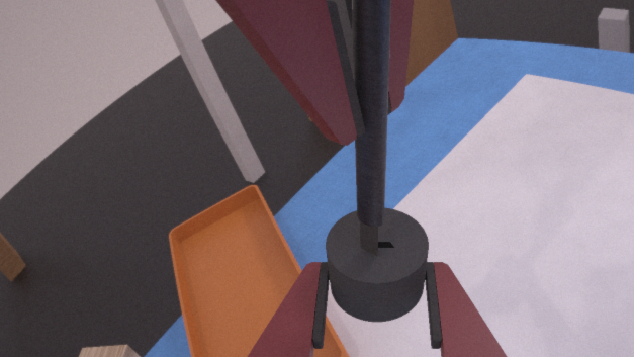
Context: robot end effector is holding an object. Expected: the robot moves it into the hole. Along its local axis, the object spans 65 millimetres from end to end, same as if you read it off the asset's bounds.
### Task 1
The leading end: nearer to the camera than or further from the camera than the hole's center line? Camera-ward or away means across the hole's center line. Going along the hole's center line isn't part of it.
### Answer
Nearer
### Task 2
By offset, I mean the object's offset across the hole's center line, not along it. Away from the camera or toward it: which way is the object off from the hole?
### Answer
toward
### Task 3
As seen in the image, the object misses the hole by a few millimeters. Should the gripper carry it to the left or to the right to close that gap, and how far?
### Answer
To the right, 2.9 mm
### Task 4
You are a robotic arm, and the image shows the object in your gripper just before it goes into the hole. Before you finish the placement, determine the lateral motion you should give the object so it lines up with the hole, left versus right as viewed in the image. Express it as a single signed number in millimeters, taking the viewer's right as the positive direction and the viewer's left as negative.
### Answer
+2.9 mm
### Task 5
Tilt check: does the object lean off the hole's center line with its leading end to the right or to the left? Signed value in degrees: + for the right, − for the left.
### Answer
-1
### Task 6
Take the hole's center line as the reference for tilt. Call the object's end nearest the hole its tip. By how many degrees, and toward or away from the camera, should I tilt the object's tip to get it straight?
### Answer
3 degrees, toward the camera.
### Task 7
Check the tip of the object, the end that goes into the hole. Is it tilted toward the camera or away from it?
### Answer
Away from it
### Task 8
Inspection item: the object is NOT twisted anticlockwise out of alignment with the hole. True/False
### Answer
True
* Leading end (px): (370, 250)
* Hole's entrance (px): (382, 244)
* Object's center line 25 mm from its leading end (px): (370, 171)
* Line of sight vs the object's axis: 38°
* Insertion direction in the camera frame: [0.00, 0.71, 0.71]
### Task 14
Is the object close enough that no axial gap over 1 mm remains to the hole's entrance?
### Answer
Yes
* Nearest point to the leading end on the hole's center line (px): (382, 243)
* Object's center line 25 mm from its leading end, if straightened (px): (369, 166)
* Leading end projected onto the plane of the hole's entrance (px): (370, 251)
